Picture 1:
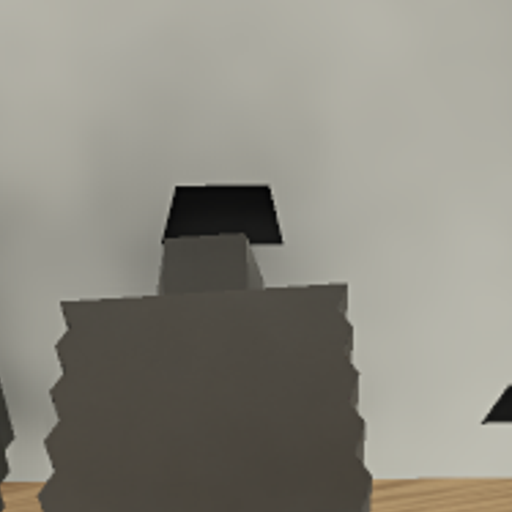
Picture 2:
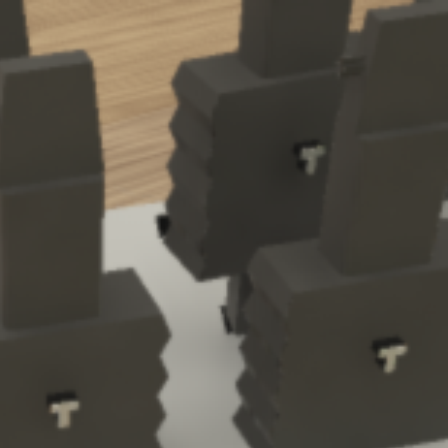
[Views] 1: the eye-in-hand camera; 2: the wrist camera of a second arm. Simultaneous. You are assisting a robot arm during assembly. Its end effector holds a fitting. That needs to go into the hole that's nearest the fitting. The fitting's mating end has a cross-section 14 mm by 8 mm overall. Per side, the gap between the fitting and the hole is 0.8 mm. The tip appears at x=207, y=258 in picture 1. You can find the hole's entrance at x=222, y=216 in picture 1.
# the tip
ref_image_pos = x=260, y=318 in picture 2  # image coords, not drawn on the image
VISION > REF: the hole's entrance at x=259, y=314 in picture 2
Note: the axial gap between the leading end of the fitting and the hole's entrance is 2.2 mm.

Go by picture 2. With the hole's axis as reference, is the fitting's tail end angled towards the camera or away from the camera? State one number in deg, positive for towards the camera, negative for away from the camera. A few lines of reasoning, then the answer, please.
Tip at x=260, y=318
50 mm back along its center line: x=294, y=23
If it were straight, that would be at x=294, y=23
The difference has a component of 0.0 px towards the camera
At about 2.45 px/mm, that's 0.0 / 2.45 = 0.0 mm
Its tail end leans asin(0.0 / 50) = 0° that way
So: 0
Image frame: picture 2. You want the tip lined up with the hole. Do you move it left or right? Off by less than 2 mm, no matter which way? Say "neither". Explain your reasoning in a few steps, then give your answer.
Tip at x=260, y=318, hole at x=259, y=314
Gap along the axis ≈ 2.2 mm
Pushed straight in, it lands at x=259, y=329
Its miss has a component of 2.0 px right
Scale that way ≈ 5.68 px/mm
Offset = 2.0 / 5.68 = 0.4 mm
So: neither
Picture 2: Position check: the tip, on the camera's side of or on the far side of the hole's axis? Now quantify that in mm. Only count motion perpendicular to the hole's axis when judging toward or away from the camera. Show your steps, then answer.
Picture 2: tip at x=260, y=318, hole at x=259, y=314
Picture 1: tip at x=207, y=258, hole at x=222, y=216
Let g be the gap along the axis, d the offset away from picture 2's camera, and s the offset to the right in picture 2
s ≈ 0.4 mm
In picture 2 it looks -0.7 mm out along the axis: 0.87 g + 0.49 d = -0.7
In picture 1 it looks 5.2 mm out along the axis: 0.64 g - 0.69 d + 0.33 s = 5.2
Solving: g = 2.2 mm, d = -5.3 mm
So: 5.3 mm to the camera's side
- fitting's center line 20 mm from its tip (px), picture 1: x=208, y=374
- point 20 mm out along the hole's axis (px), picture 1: x=225, y=330
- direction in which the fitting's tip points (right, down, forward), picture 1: [-0.02, -0.80, 0.60]
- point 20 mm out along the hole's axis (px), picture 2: x=271, y=208
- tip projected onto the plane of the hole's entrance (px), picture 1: x=207, y=246
